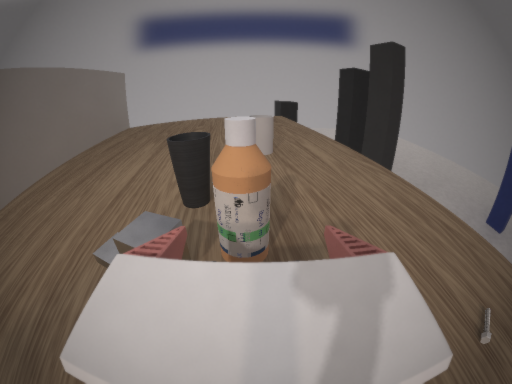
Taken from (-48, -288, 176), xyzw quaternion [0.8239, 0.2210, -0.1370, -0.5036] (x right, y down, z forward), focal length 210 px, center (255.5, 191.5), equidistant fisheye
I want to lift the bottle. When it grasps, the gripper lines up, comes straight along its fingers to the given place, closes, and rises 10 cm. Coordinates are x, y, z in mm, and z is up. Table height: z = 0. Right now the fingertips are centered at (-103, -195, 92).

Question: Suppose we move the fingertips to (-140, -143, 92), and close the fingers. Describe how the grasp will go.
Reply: It slips out as the fingers close.

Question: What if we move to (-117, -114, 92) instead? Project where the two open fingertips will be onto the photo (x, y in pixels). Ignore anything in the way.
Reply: (237, 182) and (329, 182)

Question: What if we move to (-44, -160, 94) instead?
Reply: (289, 227) and (403, 221)

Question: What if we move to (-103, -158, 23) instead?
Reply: (227, 266) and (321, 263)
